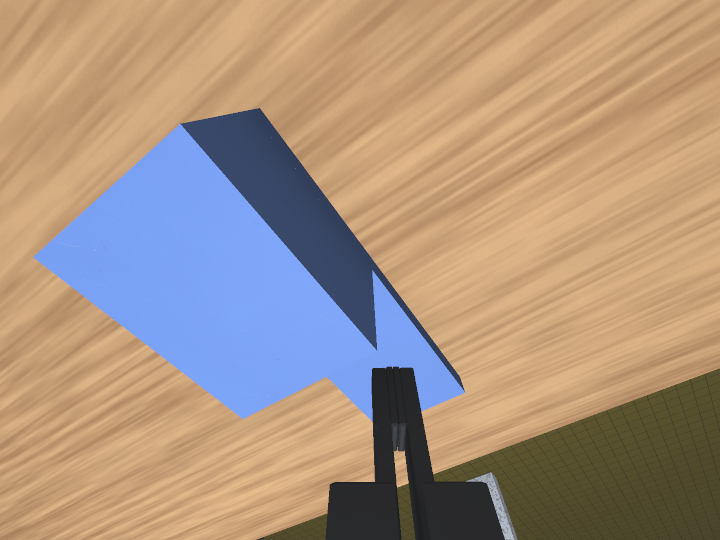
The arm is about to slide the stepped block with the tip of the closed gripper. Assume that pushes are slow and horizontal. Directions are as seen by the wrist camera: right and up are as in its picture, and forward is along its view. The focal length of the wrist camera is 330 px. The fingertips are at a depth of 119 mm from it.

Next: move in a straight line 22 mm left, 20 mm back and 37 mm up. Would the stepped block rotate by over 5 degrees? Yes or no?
Yes

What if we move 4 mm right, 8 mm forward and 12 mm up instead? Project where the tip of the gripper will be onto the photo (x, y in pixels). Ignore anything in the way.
(400, 341)

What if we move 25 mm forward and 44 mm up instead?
(386, 258)

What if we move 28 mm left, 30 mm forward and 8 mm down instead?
(323, 373)

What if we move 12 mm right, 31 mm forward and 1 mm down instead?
(411, 357)

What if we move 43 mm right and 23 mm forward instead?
(485, 361)

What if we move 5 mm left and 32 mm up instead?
(378, 290)

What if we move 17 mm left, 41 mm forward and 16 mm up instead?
(347, 318)
